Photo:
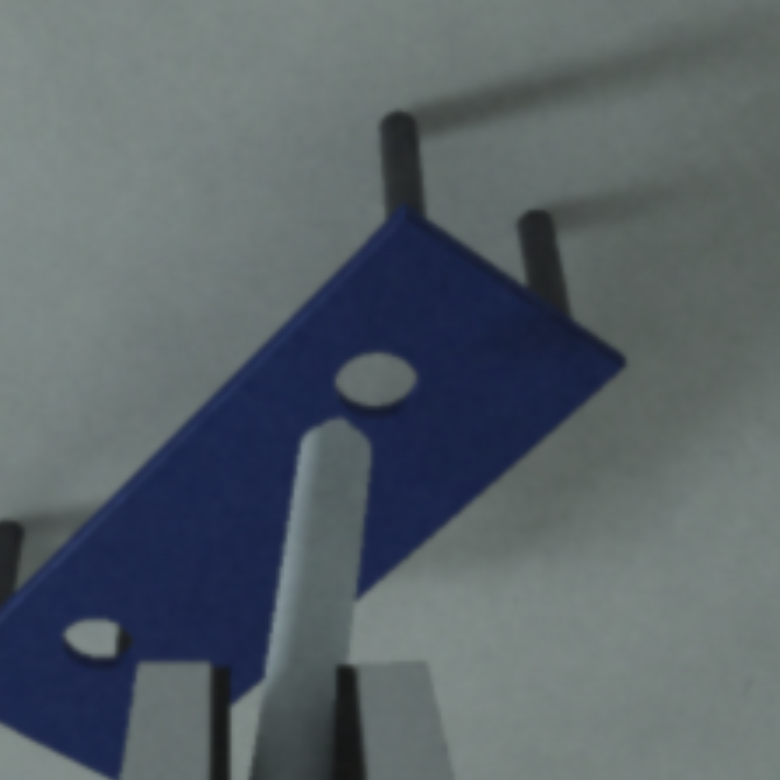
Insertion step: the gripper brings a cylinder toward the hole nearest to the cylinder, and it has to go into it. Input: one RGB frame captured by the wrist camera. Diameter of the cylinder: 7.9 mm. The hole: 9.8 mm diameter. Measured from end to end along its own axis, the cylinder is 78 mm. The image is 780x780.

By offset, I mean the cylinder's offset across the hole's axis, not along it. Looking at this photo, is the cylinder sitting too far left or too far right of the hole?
It's sitting too far left.
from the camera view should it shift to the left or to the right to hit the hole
to the right
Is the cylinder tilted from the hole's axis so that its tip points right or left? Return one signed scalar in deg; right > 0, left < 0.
6
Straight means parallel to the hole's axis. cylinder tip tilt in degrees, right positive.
6
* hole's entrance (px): (376, 386)
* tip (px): (339, 424)
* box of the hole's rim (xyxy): [334, 353, 417, 418]
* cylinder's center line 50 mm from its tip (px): (294, 762)
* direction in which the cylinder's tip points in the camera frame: [0.13, -0.57, 0.81]
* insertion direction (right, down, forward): [0.03, -0.57, 0.82]
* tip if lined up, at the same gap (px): (378, 429)
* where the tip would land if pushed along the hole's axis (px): (338, 381)
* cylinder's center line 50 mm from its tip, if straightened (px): (346, 764)
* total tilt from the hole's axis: 6°
